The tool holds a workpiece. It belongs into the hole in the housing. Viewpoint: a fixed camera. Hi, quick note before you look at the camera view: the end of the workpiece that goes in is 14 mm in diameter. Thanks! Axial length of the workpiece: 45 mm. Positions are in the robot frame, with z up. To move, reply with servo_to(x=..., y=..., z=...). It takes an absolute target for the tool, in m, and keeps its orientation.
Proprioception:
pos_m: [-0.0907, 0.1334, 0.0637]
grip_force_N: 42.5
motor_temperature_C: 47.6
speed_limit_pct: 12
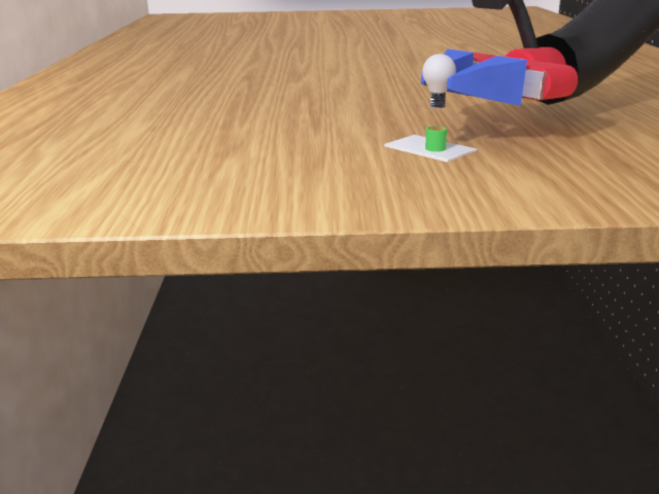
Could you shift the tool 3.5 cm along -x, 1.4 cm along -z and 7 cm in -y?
servo_to(x=-0.1257, y=0.0634, z=0.0497)
